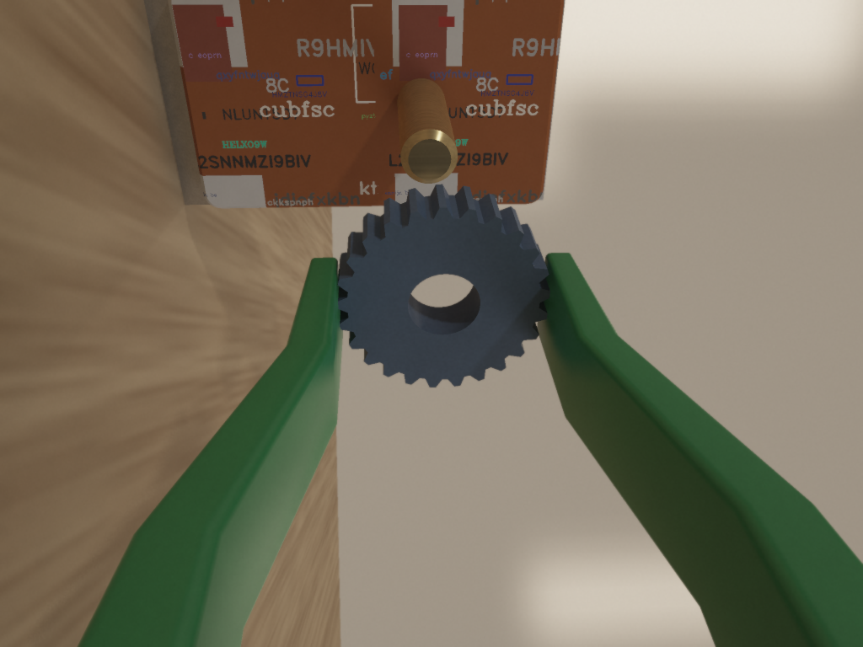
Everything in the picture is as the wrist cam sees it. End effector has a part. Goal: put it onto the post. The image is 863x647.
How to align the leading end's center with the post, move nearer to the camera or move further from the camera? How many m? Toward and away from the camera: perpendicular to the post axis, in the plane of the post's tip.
nearer, 0.018 m
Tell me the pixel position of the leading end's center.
(440, 278)
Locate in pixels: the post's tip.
(429, 159)
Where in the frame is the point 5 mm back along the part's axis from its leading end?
(442, 292)
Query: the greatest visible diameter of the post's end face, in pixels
43 px
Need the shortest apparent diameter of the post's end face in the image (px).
40 px
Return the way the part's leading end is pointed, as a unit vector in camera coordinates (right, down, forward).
[-0.06, -0.57, 0.82]
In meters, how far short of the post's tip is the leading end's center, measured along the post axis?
0.018 m
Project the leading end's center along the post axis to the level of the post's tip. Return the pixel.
(434, 236)
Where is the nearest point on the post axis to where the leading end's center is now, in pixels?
(435, 196)
